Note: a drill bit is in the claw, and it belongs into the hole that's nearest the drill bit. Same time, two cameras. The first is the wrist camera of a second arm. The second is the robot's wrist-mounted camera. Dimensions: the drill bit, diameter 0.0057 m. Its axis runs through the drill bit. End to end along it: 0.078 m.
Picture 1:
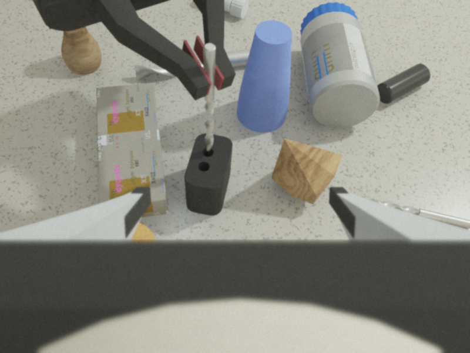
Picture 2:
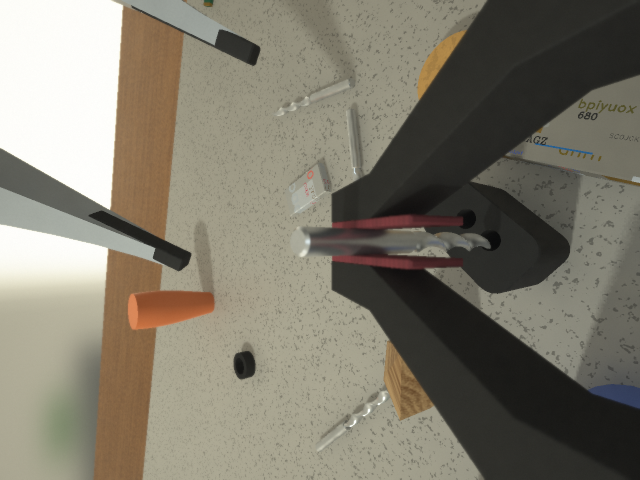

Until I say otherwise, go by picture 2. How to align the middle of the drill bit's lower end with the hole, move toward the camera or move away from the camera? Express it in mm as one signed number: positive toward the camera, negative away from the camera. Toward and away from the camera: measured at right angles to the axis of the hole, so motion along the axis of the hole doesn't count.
0.0
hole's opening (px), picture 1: (207, 152)
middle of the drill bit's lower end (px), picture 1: (208, 147)
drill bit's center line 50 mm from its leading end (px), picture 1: (209, 88)
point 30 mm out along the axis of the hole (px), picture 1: (208, 120)
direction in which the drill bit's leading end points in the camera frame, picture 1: [-0.06, 0.57, 0.82]
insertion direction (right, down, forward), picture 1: [-0.06, 0.57, 0.82]
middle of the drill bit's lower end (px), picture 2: (484, 242)
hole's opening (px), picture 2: (489, 240)
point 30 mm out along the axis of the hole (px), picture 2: (443, 240)
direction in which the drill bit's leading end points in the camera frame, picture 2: [0.75, 0.00, 0.66]
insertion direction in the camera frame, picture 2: [0.75, 0.00, 0.66]
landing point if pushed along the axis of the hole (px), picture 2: (489, 242)
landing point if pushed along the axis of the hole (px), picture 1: (208, 151)
